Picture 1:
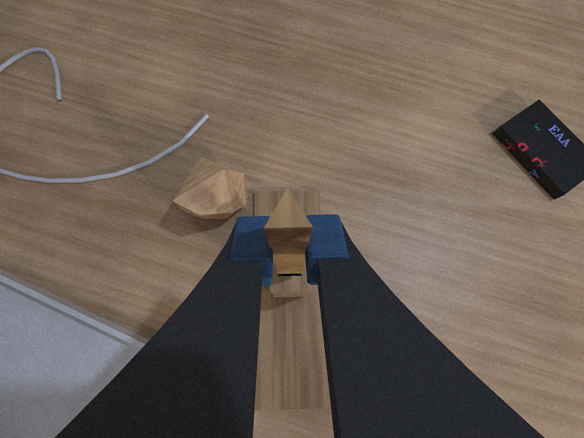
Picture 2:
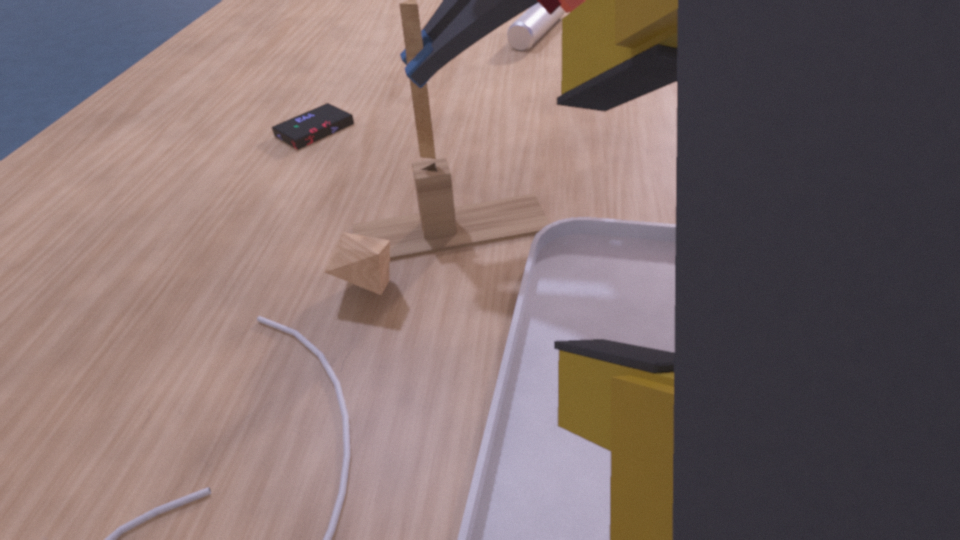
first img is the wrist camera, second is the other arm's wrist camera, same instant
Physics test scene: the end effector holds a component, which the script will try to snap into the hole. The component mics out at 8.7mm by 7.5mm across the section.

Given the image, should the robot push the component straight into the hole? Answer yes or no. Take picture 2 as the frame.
Yes. It's lined up and straight, so push it straight in.
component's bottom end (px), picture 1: [289, 267]
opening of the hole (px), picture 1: [289, 268]
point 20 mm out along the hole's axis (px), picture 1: [289, 261]
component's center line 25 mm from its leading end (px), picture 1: [289, 256]
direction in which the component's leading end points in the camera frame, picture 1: [0.00, 0.26, 0.97]
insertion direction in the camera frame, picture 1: [0.00, 0.26, 0.97]
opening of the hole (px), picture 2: [431, 168]
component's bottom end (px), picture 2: [429, 155]
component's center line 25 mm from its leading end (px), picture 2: [424, 109]
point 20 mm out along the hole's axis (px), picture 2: [426, 132]
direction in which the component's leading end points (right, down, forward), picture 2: [0.05, 0.75, 0.66]
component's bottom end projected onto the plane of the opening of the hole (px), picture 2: [431, 167]
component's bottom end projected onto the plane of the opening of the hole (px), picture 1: [289, 269]

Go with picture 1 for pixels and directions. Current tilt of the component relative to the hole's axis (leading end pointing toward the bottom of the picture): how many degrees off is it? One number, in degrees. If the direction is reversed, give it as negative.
0

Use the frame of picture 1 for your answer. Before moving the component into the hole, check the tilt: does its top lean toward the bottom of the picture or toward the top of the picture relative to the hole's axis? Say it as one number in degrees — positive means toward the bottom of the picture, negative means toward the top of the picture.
0
